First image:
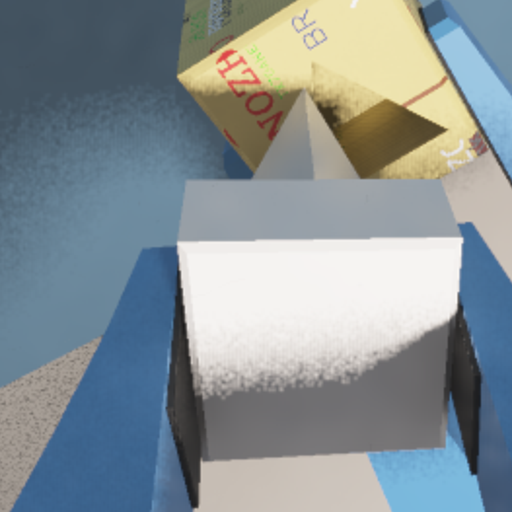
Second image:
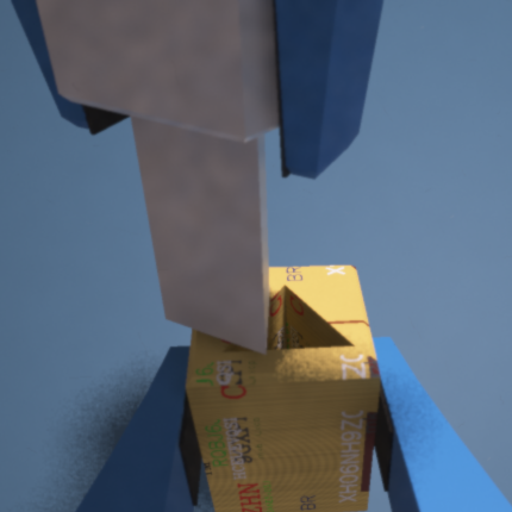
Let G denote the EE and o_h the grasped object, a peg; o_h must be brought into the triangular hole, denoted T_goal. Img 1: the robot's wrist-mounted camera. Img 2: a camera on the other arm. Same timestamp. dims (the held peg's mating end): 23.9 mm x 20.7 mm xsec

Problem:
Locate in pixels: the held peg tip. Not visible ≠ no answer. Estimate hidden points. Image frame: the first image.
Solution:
x=306, y=165
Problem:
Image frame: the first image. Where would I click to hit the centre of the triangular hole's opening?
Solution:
x=361, y=133
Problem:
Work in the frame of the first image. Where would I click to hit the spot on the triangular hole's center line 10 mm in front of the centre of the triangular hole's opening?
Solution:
x=367, y=161
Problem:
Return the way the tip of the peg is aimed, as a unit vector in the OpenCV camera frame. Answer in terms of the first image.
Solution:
[-0.17, -0.58, 0.80]
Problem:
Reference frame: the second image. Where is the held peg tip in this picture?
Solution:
x=234, y=320
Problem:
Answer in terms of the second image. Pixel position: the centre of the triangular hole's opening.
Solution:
x=287, y=325
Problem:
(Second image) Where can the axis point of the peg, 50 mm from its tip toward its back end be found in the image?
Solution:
x=211, y=31
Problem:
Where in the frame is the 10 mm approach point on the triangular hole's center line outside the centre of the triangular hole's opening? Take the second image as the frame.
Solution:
x=285, y=284
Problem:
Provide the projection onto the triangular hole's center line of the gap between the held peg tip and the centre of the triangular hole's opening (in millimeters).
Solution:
1.3 mm
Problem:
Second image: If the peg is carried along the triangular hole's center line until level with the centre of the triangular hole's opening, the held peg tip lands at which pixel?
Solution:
x=234, y=325
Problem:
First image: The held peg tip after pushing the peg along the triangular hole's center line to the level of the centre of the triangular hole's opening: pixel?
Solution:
x=305, y=162
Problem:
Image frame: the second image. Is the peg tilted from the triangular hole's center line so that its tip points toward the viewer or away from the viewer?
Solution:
Toward
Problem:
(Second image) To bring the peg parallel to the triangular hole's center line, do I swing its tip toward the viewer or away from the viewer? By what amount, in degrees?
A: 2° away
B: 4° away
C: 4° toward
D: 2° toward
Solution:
B
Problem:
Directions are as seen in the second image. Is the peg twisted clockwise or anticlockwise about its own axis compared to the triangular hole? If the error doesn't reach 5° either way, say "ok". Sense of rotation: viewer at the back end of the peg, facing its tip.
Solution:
Clockwise
